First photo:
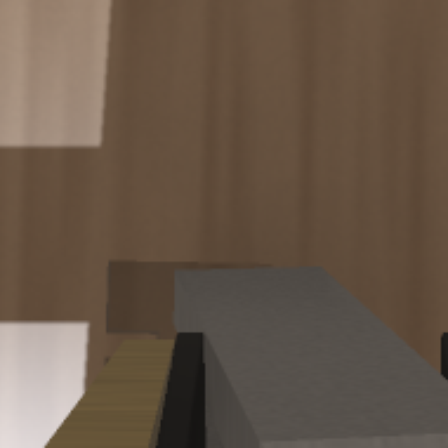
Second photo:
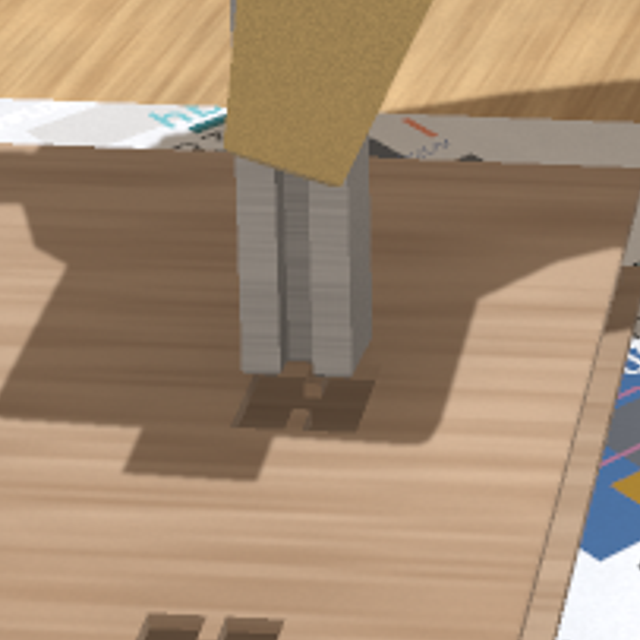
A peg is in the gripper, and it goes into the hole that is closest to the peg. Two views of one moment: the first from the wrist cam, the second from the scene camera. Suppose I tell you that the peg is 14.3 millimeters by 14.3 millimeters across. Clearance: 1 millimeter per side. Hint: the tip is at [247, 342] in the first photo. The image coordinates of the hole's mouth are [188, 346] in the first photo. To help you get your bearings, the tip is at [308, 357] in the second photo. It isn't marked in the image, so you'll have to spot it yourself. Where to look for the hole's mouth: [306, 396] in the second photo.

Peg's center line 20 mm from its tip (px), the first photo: [276, 390]
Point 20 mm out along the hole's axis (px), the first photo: [168, 393]
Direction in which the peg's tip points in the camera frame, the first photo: [-0.17, 0.09, 0.98]
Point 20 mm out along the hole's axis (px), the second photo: [296, 261]
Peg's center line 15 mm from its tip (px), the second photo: [305, 249]
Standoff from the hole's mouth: 2.3 mm
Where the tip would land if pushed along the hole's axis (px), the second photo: [309, 372]
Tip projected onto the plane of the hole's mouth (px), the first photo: [248, 338]
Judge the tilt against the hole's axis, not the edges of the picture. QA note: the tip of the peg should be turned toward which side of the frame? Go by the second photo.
Right
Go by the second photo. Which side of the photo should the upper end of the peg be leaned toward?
The left.
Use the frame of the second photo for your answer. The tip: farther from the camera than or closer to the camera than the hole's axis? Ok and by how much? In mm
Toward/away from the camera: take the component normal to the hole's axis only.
5.9 mm farther
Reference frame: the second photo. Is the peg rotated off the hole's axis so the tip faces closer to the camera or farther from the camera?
Closer
